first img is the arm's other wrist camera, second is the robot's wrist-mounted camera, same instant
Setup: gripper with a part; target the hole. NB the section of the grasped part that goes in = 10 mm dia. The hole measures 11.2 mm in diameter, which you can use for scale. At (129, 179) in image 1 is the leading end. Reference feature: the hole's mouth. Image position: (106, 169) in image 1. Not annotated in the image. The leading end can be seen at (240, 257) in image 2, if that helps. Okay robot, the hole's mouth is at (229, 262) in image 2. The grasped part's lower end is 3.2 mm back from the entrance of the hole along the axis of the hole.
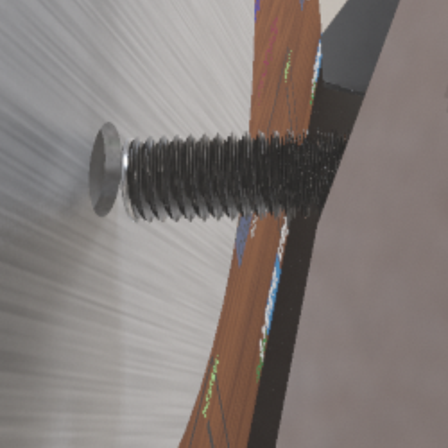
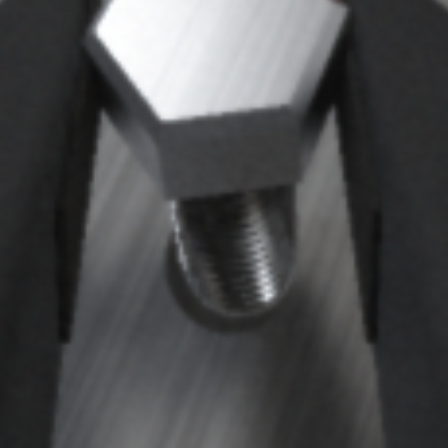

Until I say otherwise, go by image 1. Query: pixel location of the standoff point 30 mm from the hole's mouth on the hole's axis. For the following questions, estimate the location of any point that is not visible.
(371, 198)

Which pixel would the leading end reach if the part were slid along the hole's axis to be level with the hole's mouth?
(104, 176)

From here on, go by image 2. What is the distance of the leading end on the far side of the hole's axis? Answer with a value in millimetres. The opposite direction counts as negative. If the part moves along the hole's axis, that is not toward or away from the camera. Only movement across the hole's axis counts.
-0.3

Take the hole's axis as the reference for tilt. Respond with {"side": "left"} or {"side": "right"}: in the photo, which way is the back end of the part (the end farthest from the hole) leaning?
{"side": "left"}

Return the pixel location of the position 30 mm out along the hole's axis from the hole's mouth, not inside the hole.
(256, 129)

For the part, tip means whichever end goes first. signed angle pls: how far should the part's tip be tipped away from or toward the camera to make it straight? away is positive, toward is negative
+5°

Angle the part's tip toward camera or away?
away

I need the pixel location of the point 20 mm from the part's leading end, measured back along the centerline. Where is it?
(227, 139)

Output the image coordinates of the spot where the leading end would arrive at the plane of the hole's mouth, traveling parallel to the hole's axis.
(238, 268)
